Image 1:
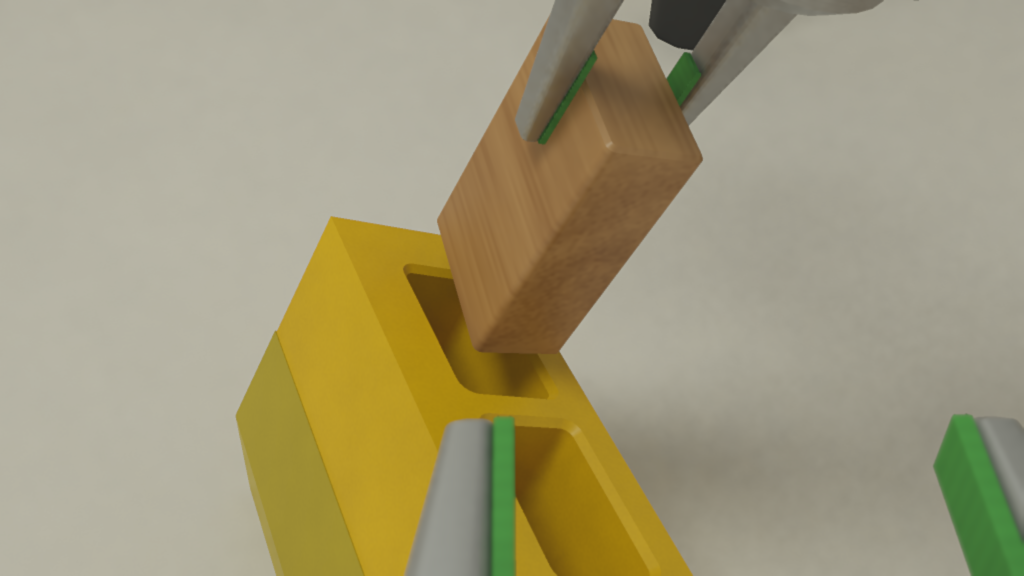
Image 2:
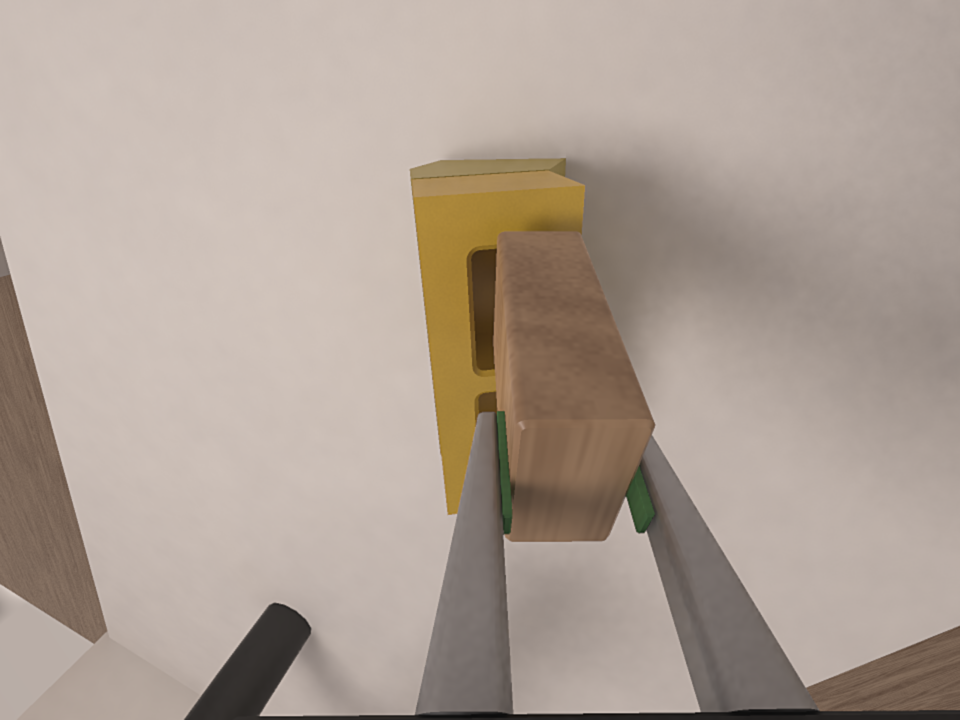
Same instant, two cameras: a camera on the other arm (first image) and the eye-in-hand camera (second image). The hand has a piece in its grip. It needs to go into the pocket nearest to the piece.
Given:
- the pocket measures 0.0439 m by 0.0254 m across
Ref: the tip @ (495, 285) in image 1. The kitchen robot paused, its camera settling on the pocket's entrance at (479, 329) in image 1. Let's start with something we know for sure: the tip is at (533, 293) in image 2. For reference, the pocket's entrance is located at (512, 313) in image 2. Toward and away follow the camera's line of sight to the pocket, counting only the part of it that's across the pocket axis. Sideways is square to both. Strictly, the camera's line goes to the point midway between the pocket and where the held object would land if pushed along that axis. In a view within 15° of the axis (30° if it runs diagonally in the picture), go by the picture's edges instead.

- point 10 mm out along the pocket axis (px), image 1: (496, 298)
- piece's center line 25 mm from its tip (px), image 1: (536, 221)
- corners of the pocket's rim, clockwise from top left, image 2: (471, 252), (551, 245), (546, 366), (477, 373)
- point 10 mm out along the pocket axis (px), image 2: (518, 325)
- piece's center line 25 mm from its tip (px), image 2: (542, 344)
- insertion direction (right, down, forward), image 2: [-0.14, -0.48, 0.87]
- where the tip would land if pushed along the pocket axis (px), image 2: (527, 285)
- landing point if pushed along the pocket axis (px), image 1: (483, 306)
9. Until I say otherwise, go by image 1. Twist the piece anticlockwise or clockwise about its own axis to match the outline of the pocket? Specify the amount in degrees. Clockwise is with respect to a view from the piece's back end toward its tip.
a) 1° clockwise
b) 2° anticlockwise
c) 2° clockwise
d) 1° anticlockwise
b
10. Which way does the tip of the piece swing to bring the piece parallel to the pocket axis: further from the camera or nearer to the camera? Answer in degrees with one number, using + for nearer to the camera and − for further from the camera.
15
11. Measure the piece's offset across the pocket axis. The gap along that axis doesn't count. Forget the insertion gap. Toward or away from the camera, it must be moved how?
Toward the camera
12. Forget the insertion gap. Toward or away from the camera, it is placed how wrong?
Too far away from the camera
